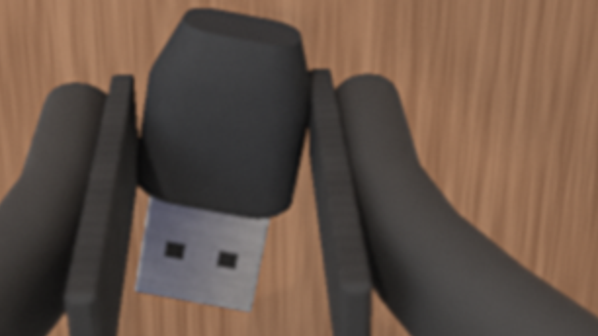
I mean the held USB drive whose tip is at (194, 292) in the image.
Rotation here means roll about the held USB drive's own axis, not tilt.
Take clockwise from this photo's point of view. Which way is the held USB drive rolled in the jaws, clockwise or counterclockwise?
Clockwise
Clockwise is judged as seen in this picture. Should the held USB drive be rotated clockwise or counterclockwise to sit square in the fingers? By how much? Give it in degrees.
Counterclockwise, 5°
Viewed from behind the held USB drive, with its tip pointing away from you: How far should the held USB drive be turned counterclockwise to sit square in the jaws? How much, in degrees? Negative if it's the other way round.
+5
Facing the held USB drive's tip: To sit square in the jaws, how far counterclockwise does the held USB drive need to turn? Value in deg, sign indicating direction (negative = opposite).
-5
